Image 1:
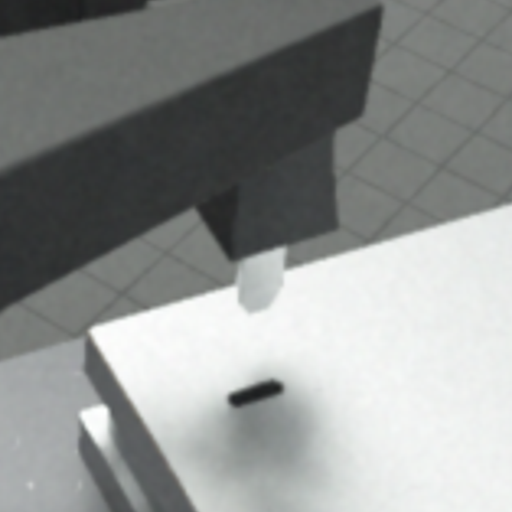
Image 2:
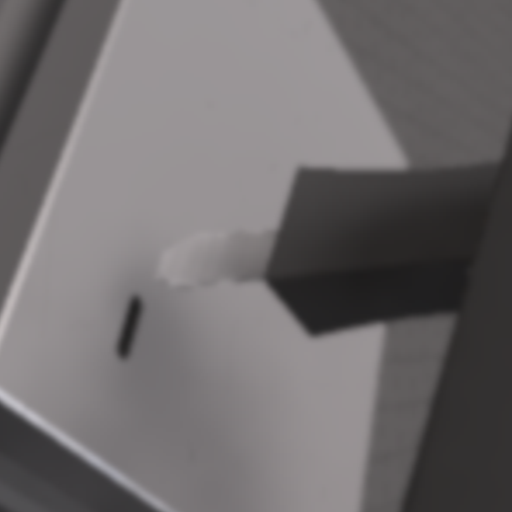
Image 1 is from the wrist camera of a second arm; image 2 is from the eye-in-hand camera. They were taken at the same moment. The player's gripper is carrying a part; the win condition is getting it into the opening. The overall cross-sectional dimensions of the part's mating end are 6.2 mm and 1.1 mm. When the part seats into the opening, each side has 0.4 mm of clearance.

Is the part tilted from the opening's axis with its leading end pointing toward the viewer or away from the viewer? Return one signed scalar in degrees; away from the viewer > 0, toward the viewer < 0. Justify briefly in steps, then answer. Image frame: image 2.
Leading end at (162, 263)
30 mm back along its center line: (431, 242)
If it were straight, that would be at (435, 230)
The difference has a component of 5.1 px toward the viewer
At about 3.17 px/mm, that's 5.1 / 3.17 = 1.6 mm
Its rear end leans asin(1.6 / 30) = 3° that way, so its leading end points away from the viewer
So: 3

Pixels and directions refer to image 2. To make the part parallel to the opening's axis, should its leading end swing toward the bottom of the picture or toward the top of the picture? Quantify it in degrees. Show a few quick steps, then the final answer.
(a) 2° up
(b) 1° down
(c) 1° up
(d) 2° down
Leading end at (162, 263)
30 mm back along its center line: (431, 242)
If it were straight, that would be at (435, 230)
The difference has a component of 11.5 px toward the bottom of the picture
At about 10.01 px/mm, that's 11.5 / 10.01 = 1.1 mm
Its rear end leans asin(1.1 / 30) = 2° that way, so its leading end points toward the top of the picture
So: d

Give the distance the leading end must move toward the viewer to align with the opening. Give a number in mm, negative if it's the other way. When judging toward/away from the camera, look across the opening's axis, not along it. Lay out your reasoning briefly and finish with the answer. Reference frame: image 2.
Image 2: leading end at (162, 263), opening at (129, 327)
Image 1: leading end at (258, 310), opening at (255, 393)
Let g be the gap along the axis, d the offset away from image 2's camera, and s the offset downward in image 2
s ≈ -6.3 mm
In image 2 it looks 3.5 mm out along the axis: 0.84 g + 0.54 d + 0.02 s = 3.5
In image 1 it looks -1.3 mm across the axis (right is positive): 0.93 d - 0.37 s = -1.3
Solving: g = 6.8 mm, d = -3.9 mm
So: -3.9

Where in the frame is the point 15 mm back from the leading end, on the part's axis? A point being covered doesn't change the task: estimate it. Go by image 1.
(263, 222)

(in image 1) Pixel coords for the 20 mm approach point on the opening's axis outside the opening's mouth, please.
(274, 278)

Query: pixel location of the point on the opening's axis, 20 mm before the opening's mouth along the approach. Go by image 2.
(302, 307)

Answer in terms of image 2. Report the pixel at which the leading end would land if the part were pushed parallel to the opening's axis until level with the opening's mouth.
(103, 270)

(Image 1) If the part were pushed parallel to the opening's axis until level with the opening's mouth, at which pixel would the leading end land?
(252, 347)
